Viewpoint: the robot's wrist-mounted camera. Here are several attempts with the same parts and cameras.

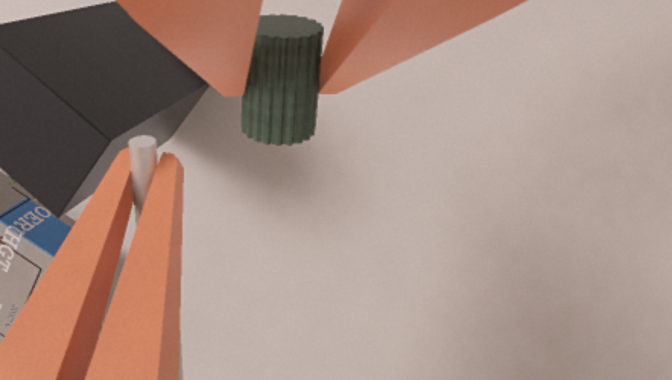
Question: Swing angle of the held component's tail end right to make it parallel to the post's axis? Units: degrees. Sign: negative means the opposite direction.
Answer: -1
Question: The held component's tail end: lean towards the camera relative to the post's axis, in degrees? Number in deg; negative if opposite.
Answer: 1
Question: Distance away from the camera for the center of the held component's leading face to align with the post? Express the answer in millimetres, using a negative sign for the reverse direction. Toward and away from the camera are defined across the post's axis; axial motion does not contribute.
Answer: -1.6
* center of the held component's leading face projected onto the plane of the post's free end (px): [278, 134]
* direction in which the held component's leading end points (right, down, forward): [-0.02, 0.89, 0.46]

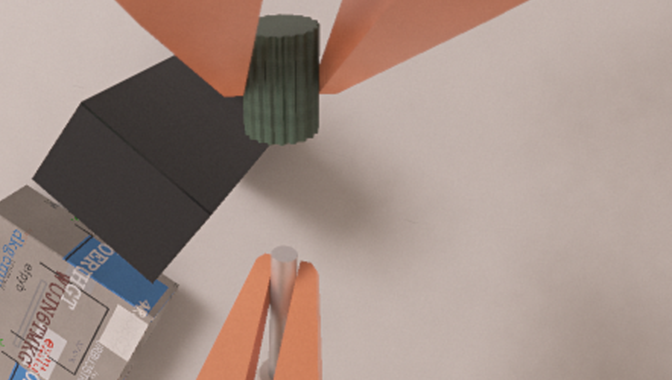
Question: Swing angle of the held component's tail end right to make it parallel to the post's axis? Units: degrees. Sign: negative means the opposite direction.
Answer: 3
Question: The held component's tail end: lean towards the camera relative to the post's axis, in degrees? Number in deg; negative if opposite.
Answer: -1
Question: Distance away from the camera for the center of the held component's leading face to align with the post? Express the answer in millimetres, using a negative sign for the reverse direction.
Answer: -11.8
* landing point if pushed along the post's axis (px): [279, 222]
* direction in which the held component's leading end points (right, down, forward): [0.05, 0.89, 0.44]

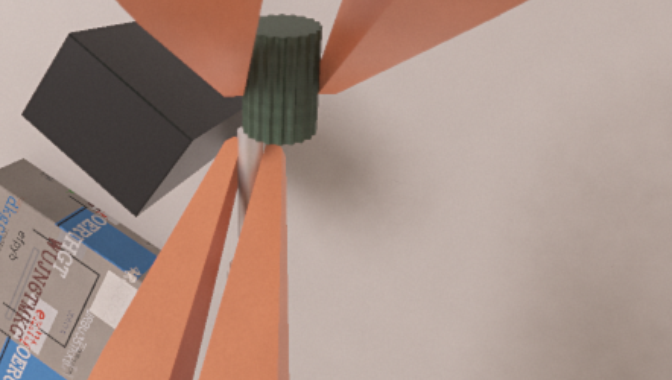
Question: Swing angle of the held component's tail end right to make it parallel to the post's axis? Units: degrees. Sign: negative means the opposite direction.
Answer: 0
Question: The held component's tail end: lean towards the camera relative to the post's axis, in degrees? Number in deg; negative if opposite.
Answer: 4
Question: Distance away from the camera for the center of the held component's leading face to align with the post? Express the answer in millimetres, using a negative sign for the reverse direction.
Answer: 4.7
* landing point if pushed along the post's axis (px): [279, 138]
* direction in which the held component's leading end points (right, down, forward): [0.00, 0.89, 0.45]

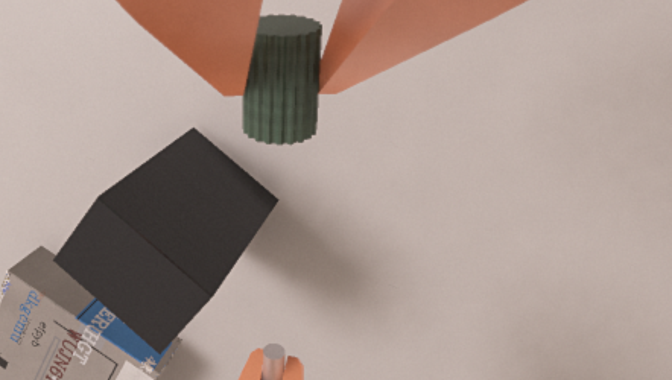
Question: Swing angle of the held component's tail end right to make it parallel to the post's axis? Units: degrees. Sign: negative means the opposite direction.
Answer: 0
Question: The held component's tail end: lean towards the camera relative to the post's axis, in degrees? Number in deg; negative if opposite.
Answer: 0
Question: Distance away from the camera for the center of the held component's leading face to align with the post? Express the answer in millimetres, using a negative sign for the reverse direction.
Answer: 0.0
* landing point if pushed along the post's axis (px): [274, 351]
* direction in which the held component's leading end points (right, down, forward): [0.00, 0.90, 0.44]

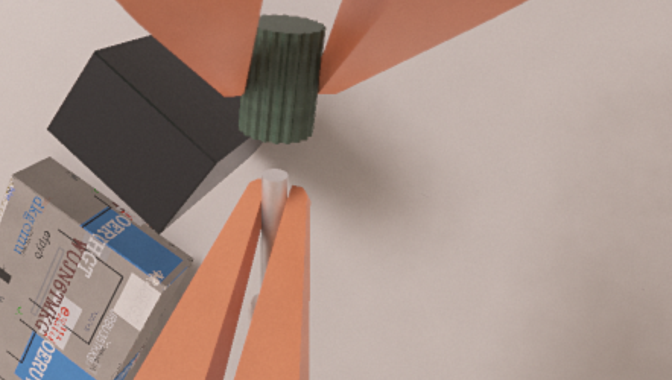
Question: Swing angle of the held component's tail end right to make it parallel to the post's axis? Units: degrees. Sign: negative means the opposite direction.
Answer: -4
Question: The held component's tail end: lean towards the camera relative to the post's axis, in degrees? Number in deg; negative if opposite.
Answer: -2
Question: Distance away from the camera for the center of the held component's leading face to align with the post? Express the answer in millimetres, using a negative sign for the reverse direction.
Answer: -1.2
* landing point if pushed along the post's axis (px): [274, 172]
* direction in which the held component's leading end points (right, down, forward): [-0.07, 0.91, 0.40]

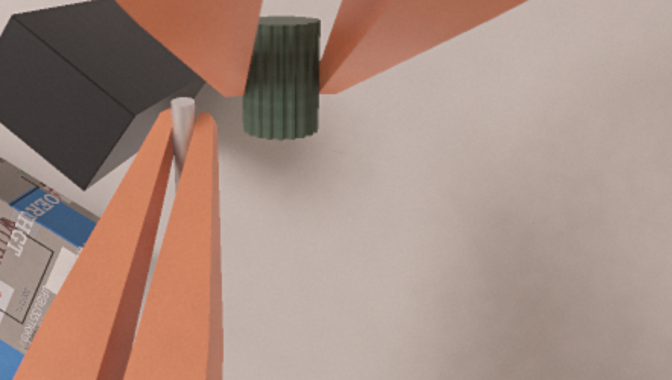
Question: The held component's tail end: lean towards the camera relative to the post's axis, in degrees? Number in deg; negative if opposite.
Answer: -8
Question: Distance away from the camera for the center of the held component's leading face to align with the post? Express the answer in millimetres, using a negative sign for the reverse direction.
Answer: 20.0
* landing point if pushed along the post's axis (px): [280, 134]
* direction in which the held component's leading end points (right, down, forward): [0.02, 0.96, 0.30]

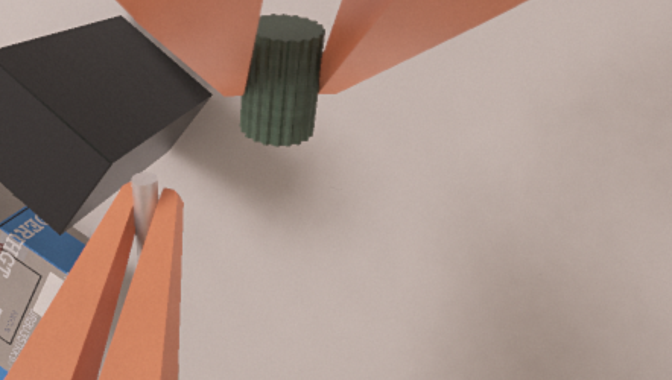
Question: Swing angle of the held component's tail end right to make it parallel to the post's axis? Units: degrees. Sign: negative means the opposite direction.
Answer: -2
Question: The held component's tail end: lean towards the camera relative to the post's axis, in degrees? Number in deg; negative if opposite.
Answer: 3
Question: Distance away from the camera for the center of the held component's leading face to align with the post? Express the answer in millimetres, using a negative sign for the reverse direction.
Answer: -0.2
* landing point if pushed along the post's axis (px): [274, 175]
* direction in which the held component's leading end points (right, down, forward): [-0.05, 0.87, 0.49]

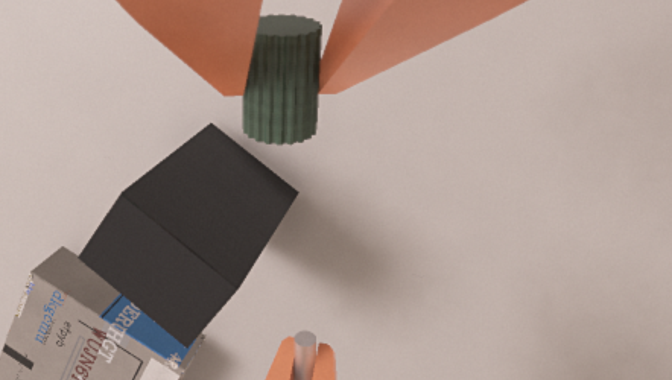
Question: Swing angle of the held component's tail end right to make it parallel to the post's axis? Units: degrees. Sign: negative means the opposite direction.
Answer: -2
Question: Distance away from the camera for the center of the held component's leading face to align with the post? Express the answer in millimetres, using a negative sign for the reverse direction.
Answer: 2.0
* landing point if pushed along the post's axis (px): [282, 343]
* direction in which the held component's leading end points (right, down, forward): [0.00, 0.90, 0.44]
